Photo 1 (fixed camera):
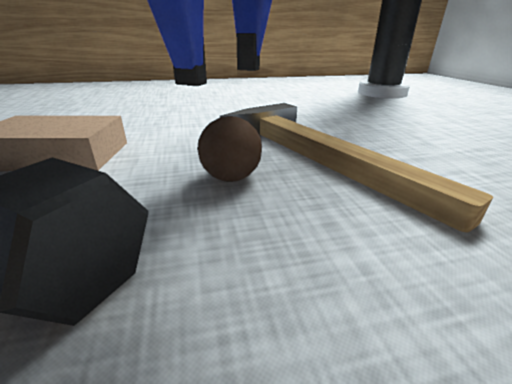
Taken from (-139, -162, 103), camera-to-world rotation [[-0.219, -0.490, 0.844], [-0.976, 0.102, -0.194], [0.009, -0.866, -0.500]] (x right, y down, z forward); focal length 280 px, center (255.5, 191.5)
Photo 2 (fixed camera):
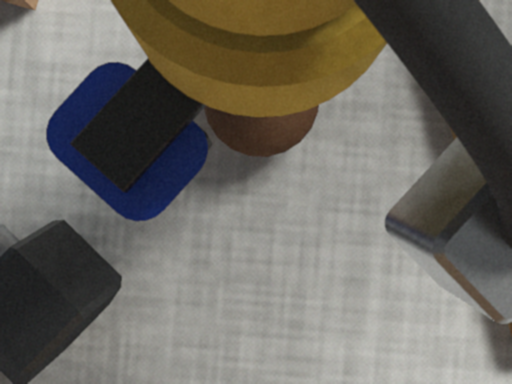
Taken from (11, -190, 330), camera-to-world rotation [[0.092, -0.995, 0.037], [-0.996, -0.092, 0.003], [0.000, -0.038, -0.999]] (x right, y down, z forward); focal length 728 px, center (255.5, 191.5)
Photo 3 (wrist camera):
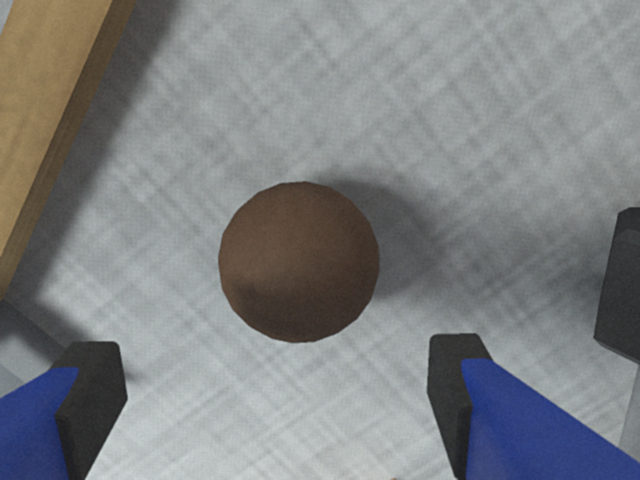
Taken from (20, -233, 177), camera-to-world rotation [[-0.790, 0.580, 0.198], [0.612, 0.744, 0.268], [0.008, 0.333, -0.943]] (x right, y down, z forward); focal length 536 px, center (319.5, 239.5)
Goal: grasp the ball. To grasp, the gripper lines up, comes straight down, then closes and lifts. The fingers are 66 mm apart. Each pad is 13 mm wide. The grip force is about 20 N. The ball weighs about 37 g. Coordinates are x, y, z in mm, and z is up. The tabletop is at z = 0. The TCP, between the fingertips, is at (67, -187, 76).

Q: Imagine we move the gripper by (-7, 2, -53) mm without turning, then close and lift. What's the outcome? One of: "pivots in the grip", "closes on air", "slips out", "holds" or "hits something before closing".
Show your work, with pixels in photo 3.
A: Open fingertips: (203, 266) and (416, 261)
Their height above the table: 22 mm
Way in: clear.
The fingers overlap it by 26 mm from their tips.
Width at the pads: 48 mm
Once gripped, the pads press on it head-on.
Weight: about 37 g
Center of mass: (299, 262), 1 mm horizontally from the middle of where it's gripped
The pads can hold that.
Answer: holds
